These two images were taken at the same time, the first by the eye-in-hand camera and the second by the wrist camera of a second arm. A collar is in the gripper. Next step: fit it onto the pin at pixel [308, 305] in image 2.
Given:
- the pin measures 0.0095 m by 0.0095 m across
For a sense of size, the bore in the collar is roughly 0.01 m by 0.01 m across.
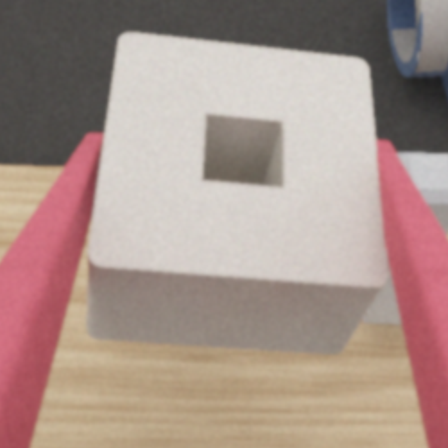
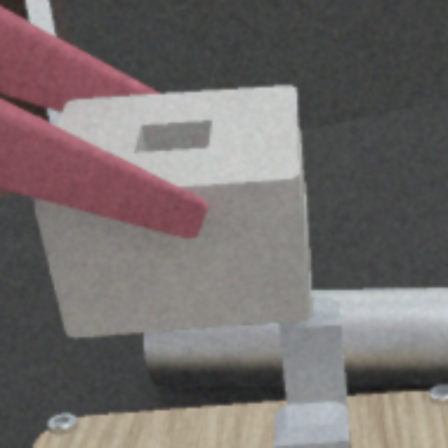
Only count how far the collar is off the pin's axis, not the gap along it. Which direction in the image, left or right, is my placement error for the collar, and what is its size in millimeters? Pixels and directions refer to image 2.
Left, 16 mm
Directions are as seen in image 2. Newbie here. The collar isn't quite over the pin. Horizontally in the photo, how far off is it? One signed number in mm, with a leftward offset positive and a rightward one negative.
+16 mm
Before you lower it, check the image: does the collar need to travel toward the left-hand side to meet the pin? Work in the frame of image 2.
No
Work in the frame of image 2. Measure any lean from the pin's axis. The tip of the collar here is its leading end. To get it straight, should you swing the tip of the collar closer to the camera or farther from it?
closer
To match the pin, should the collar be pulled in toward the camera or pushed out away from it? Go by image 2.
Pushed out
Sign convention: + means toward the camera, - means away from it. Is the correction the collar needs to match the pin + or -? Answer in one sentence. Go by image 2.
The correction is -.
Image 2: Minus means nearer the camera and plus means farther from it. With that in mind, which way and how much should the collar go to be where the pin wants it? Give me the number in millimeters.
+3 mm
